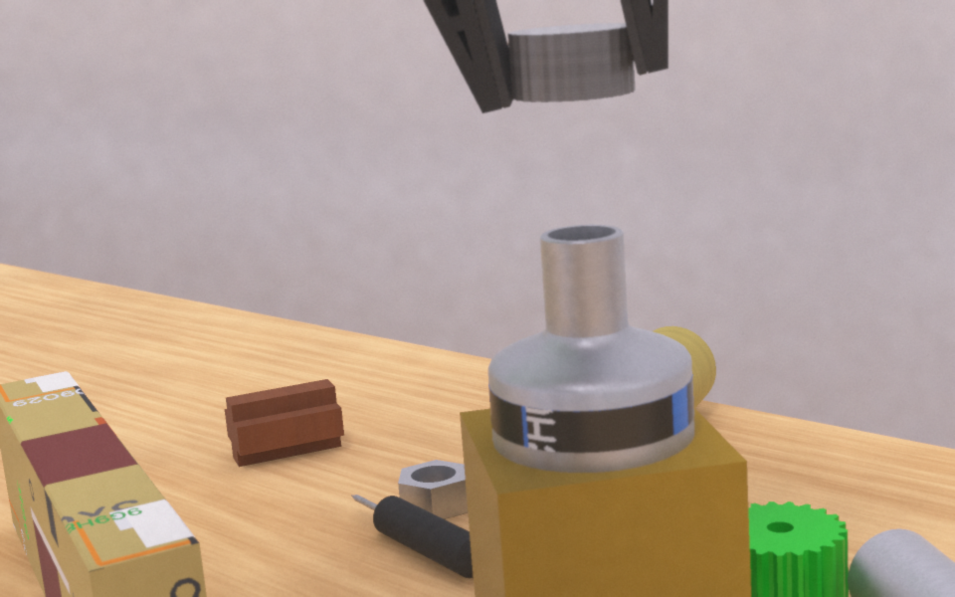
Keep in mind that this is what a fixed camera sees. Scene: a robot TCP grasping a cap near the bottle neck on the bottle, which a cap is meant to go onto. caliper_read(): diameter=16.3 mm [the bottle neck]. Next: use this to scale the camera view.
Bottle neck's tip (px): [581, 233]
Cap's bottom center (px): [573, 94]
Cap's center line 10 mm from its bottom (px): [570, 40]
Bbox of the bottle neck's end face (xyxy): [540, 224, 622, 242]
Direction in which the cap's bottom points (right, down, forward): [0.07, 0.97, 0.24]
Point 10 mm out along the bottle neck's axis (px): [578, 182]
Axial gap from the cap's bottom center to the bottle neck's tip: 27.1 mm
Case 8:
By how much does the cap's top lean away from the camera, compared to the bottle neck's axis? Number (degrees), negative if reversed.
+0.1
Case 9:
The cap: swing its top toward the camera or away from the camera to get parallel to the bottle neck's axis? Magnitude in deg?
0.1° toward
